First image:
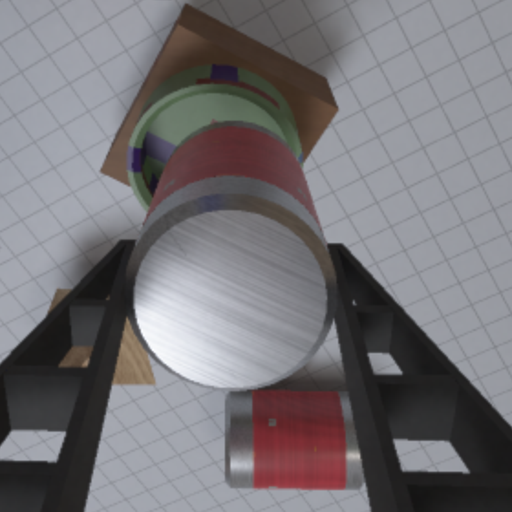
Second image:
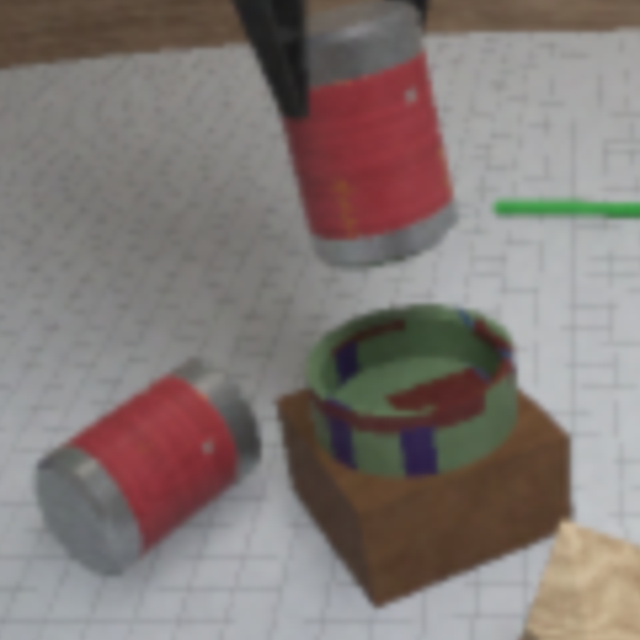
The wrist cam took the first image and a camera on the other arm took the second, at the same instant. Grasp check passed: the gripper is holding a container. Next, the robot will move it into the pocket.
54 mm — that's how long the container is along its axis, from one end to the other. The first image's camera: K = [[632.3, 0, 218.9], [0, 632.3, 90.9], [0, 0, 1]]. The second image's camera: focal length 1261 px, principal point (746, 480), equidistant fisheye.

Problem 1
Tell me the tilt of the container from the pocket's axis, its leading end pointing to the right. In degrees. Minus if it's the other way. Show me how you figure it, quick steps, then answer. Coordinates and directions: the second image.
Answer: Leading end at (388, 241)
50 mm back along its center line: (341, 35)
If it were straight, that would be at (372, 36)
The difference has a component of 30.6 px to the left
At about 4.55 px/mm, that's 30.6 / 4.55 = 6.7 mm
Its rear end leans asin(6.7 / 50) = 8° that way, so its leading end points to the right
So: 8
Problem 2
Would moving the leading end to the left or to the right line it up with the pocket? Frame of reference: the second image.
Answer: Right
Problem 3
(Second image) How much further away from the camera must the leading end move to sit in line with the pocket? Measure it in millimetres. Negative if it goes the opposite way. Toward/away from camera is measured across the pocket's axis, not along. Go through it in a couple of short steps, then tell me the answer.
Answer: The second image: leading end at (388, 241), pocket at (409, 356)
The first image: leading end at (233, 188), pocket at (214, 166)
Let g be the gap along the axis, d the offset away from the second image's camera, and s the offset to the right in the second image
s ≈ -2.4 mm
In the second image it looks 27.3 mm out along the axis: 0.86 g + 0.51 d = 27.3
In the first image it looks 4.8 mm out along the axis: 0.46 g - 0.62 d + 0.64 s = 4.8
Solving: g = 26.3 mm, d = 9.3 mm
So: -9.3
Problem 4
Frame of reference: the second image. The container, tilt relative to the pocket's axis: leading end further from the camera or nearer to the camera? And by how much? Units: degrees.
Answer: Nearer, 6°
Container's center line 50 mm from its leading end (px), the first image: (230, 289)
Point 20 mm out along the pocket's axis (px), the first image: (212, 202)
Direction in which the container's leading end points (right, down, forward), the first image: [0.03, -0.18, 0.98]
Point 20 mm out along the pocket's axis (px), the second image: (402, 281)
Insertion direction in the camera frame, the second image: [-0.06, 0.80, 0.60]
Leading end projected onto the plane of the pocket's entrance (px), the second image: (397, 337)
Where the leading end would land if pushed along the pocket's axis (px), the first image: (233, 142)
